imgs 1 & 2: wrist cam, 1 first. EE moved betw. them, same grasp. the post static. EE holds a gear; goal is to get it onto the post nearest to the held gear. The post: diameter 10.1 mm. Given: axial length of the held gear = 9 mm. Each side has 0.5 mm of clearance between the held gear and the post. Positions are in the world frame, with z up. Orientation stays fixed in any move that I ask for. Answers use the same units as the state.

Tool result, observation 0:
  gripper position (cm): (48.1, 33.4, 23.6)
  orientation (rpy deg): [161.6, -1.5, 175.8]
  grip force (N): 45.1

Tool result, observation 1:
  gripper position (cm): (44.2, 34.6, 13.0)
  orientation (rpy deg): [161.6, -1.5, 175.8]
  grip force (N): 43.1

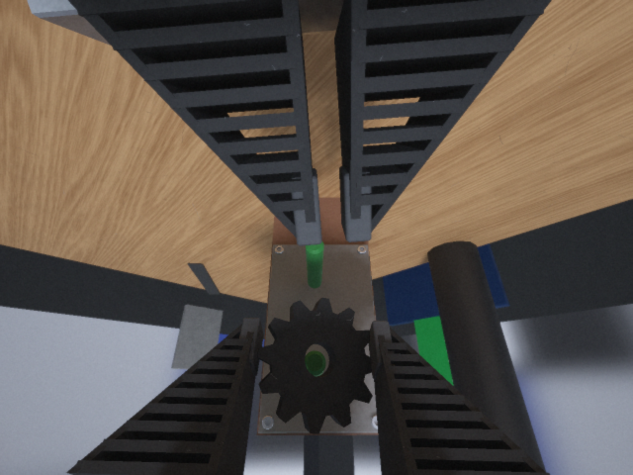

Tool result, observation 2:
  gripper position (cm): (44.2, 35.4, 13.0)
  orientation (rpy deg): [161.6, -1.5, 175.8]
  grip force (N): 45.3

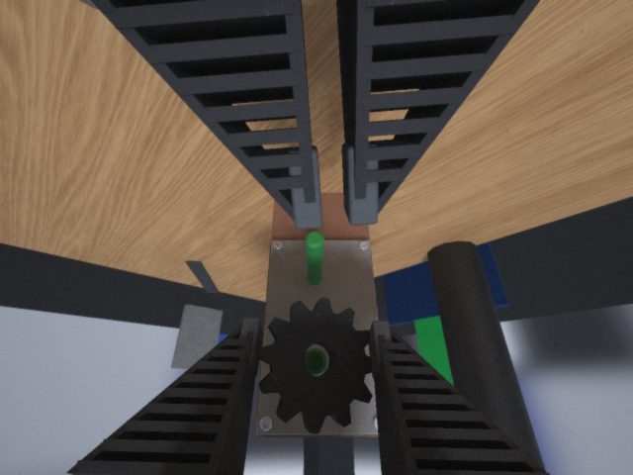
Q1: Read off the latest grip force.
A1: 45.3 N

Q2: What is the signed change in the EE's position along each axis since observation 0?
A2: (-3.9, 2.0, -10.6)
